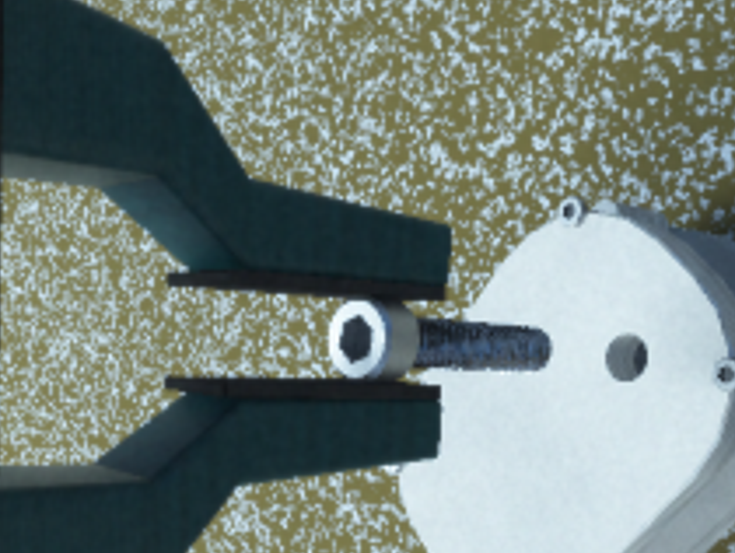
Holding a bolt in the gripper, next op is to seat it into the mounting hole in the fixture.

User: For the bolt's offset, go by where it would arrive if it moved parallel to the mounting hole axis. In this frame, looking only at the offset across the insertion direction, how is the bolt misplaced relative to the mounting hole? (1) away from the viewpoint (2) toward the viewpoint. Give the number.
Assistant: 1

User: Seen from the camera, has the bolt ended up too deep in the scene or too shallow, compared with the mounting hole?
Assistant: Too deep

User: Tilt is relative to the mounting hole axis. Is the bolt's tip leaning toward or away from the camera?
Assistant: It's leaning away from the camera.

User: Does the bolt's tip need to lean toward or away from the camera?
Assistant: It needs to lean toward the camera.
